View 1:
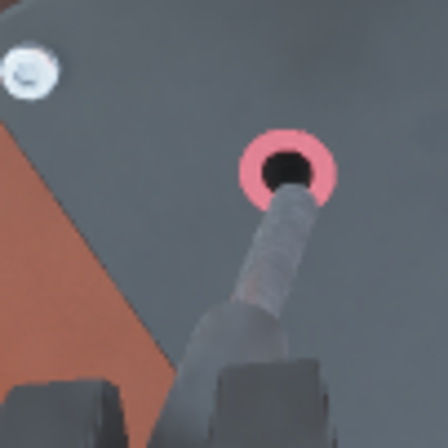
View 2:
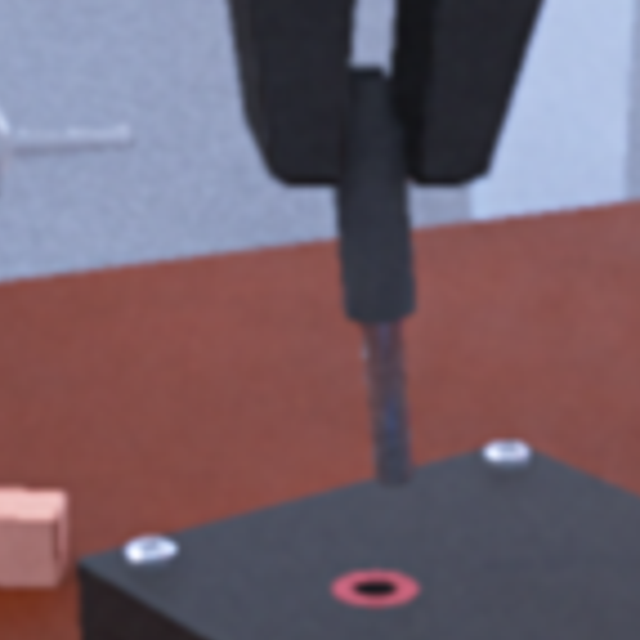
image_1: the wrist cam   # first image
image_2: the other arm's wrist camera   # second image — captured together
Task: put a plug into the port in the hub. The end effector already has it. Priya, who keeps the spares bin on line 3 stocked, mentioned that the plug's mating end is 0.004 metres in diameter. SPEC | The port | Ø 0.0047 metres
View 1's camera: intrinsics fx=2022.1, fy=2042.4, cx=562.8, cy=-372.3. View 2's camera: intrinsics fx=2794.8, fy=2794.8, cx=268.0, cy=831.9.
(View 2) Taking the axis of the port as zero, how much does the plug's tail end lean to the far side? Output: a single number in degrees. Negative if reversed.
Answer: -5

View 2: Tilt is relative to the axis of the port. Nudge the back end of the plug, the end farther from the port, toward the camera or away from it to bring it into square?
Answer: Away from it

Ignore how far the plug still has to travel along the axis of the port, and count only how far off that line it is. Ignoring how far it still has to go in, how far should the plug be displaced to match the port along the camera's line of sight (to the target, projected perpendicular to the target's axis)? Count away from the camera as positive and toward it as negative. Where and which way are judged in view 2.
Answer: -3.5 mm

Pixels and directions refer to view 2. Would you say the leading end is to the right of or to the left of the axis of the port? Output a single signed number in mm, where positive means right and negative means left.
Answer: 1.8

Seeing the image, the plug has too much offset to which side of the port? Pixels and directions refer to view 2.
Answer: The right
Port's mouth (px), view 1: [287, 173]
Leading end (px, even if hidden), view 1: [296, 200]
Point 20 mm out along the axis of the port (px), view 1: [252, 303]
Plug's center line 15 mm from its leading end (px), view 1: [251, 316]
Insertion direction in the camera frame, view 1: [0.01, -0.25, 0.97]
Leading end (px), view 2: [394, 480]
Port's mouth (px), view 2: [375, 588]
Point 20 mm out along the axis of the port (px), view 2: [377, 397]
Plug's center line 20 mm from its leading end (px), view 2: [378, 290]
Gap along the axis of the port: 10.2 mm
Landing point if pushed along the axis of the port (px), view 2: [393, 575]
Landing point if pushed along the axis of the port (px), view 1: [311, 139]

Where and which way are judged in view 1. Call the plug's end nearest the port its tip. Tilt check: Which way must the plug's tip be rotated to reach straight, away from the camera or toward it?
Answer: The tip must be rotated 5° away from the camera.

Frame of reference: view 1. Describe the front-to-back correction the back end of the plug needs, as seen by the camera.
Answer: Leaning toward the camera

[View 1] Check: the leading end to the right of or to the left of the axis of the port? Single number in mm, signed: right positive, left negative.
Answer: 1.3
